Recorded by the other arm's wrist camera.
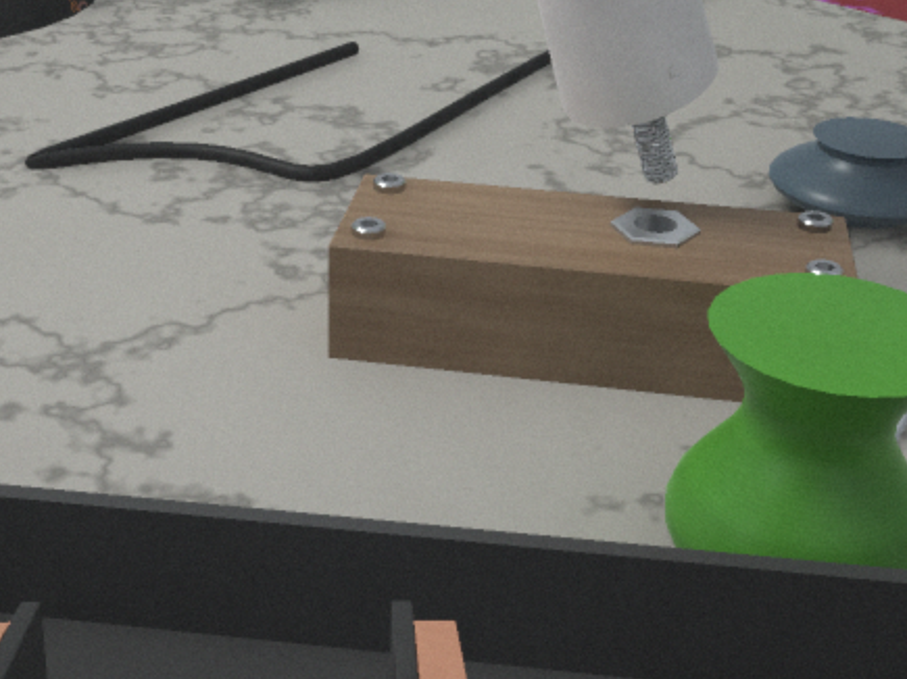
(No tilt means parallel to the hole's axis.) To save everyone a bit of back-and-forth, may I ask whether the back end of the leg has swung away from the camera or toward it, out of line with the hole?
Toward
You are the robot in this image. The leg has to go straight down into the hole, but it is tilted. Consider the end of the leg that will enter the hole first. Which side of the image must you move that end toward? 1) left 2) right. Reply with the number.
1
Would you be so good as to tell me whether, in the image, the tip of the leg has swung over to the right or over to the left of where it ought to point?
It has swung 18° over to the right.
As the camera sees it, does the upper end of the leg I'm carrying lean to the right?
No
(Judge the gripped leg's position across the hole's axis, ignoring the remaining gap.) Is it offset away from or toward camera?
Away
